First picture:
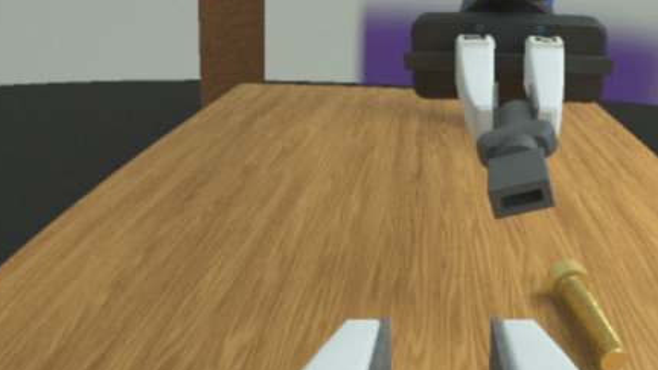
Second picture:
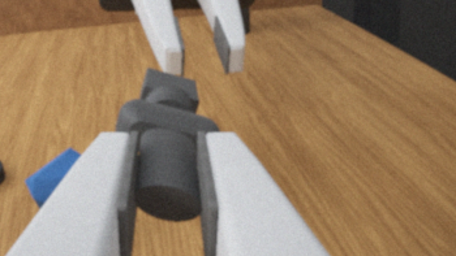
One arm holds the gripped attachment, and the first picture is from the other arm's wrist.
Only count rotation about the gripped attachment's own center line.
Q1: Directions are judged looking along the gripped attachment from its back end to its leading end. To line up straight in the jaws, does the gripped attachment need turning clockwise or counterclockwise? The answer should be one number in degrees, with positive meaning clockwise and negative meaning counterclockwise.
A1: -16
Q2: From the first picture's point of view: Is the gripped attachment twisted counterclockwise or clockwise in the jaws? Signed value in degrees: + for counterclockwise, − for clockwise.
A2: +16
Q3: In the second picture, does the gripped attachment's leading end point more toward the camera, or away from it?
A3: Away
